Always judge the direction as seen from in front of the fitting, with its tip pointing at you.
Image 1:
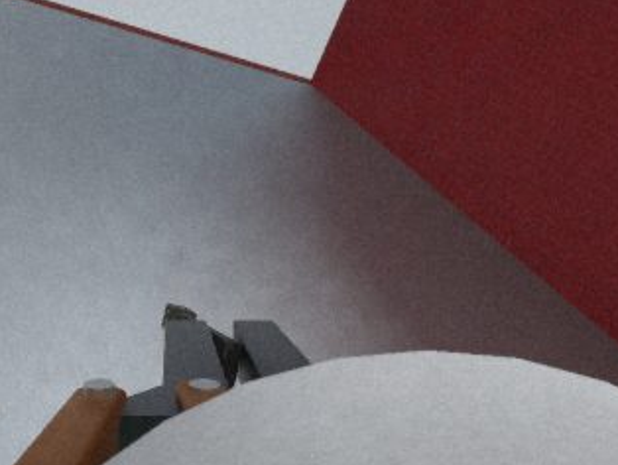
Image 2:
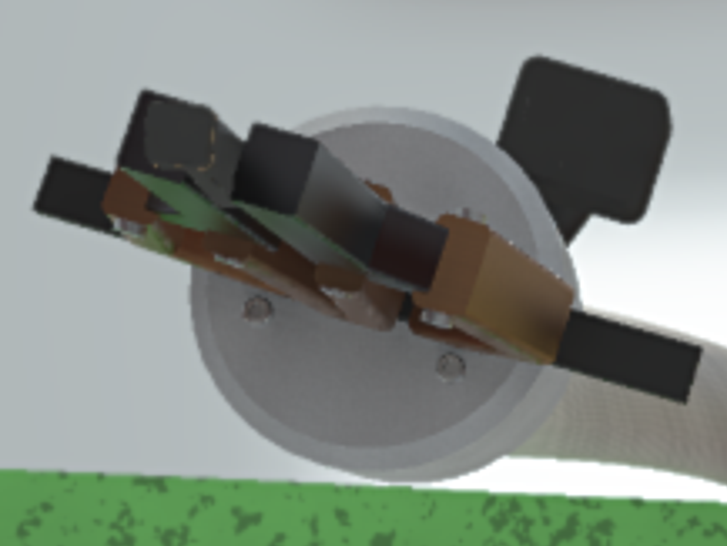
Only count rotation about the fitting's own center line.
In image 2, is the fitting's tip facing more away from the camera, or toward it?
Toward

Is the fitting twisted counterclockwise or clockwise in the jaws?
Counterclockwise
